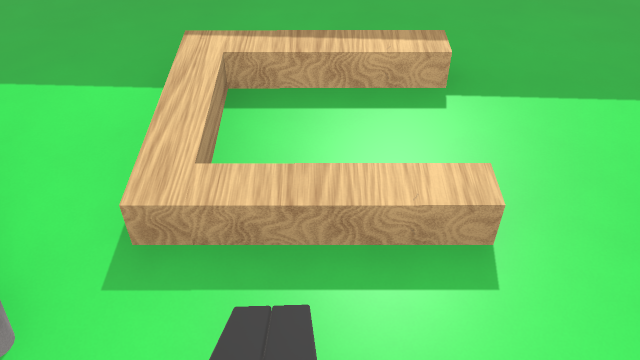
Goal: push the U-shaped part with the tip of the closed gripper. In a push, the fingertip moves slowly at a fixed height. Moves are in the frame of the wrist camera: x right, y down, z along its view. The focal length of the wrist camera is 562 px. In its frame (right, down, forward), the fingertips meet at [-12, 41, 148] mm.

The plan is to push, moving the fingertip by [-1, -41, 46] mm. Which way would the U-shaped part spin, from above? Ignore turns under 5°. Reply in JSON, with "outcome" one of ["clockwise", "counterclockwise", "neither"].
{"outcome": "neither"}

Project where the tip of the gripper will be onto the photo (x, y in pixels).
[281, 177]
